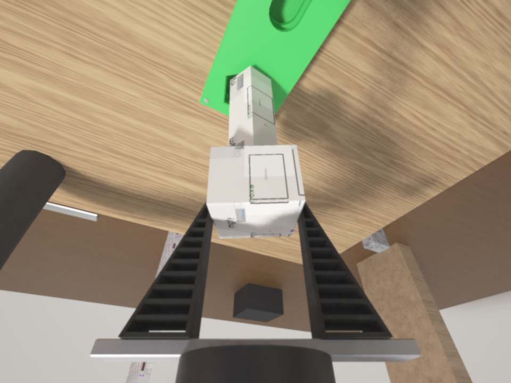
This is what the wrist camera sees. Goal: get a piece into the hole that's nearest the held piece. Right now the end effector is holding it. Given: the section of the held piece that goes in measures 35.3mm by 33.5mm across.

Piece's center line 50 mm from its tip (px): [252, 126]
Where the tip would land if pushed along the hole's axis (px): [250, 82]
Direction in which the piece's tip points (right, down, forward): [-0.03, -0.86, 0.51]
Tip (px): [250, 85]
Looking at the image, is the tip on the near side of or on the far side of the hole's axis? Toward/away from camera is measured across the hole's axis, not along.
Near side
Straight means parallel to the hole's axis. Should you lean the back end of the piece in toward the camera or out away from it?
toward
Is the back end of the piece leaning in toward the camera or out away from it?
away
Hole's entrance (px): [243, 93]
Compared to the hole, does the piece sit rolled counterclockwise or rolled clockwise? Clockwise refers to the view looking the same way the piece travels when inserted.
Counterclockwise
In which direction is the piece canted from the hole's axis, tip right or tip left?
Left
